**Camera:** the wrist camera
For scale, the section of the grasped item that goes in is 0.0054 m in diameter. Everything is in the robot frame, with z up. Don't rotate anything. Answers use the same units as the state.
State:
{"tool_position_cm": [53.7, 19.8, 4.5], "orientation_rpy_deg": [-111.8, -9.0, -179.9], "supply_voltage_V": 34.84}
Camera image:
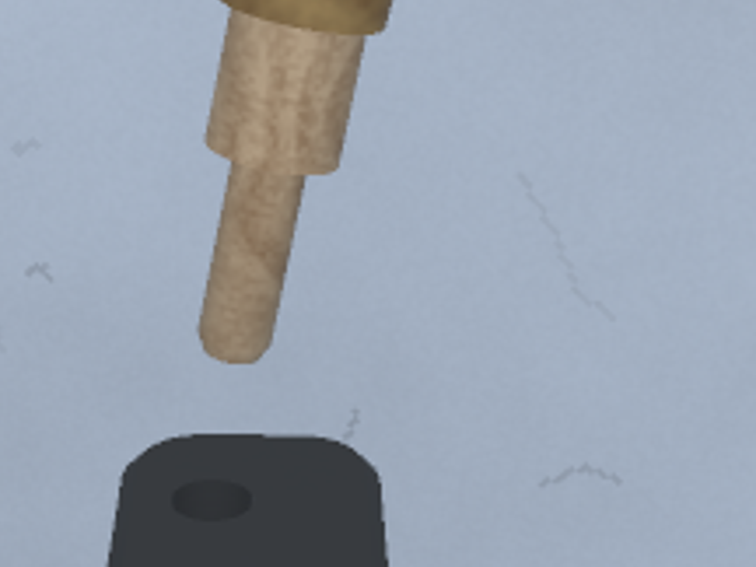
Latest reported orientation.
[-111.8, -9.0, -179.9]
